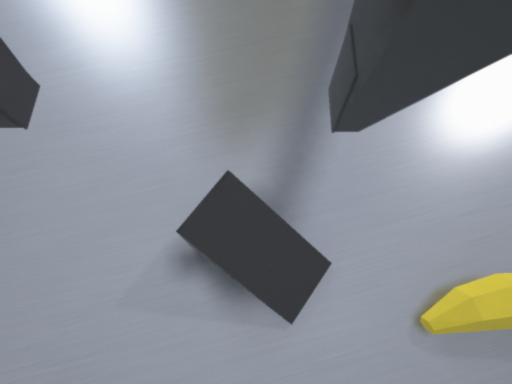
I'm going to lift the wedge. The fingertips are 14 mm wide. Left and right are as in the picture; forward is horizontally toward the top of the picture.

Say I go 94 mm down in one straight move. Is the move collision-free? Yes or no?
Yes
